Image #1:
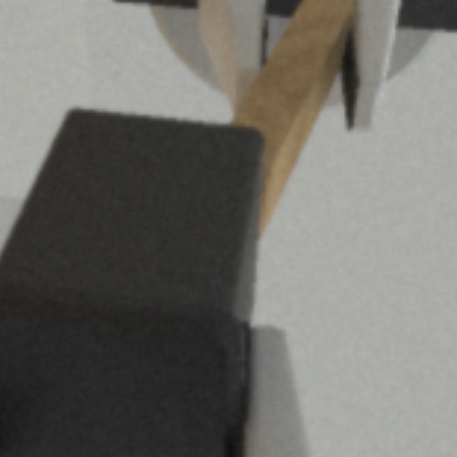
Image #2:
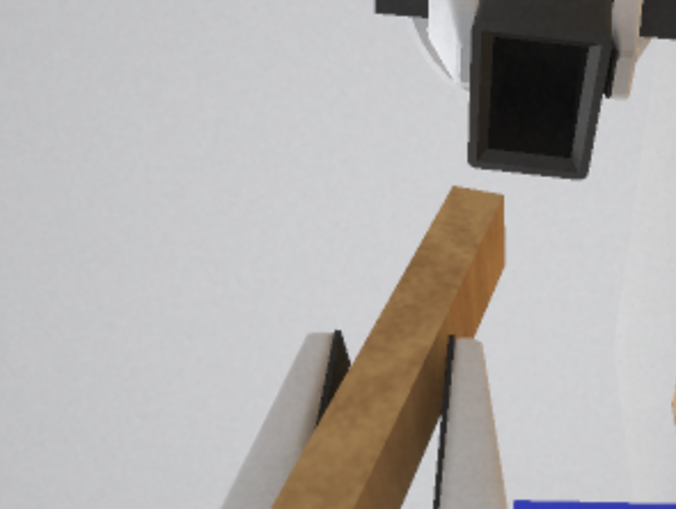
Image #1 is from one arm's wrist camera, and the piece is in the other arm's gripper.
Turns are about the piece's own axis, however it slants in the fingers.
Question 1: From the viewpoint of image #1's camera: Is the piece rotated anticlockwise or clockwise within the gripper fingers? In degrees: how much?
3 degrees clockwise

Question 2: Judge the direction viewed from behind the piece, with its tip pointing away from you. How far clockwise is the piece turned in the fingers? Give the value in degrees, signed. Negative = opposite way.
-3

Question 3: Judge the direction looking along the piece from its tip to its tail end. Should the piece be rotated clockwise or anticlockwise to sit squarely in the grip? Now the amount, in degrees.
3 degrees anticlockwise
